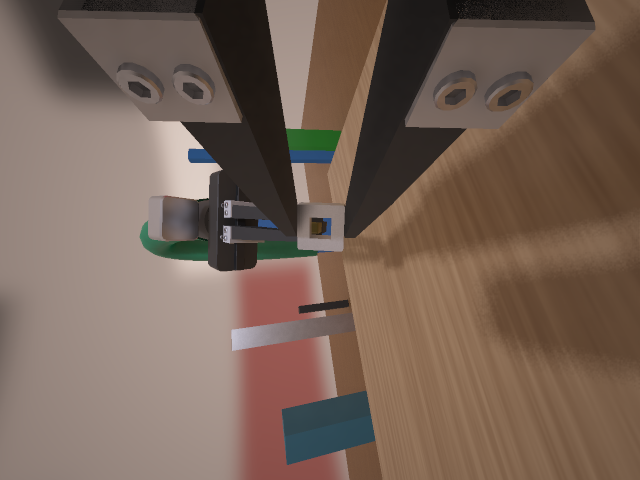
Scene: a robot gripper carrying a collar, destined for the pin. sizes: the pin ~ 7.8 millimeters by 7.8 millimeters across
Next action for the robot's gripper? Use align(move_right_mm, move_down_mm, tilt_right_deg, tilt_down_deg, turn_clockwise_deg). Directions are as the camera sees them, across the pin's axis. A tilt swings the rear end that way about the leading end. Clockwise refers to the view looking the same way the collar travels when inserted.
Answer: align(-6.9, 1.9, 3, -15, 1)
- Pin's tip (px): (312, 227)
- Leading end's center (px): (321, 225)
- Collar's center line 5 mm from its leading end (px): (320, 227)
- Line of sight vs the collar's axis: 16 degrees
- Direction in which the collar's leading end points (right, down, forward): [0.11, -0.32, 0.94]

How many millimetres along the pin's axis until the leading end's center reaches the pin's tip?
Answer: Hard to tell when looking along the axis: about 0 to 13 mm. A look from the side would help.
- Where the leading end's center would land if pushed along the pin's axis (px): (322, 225)
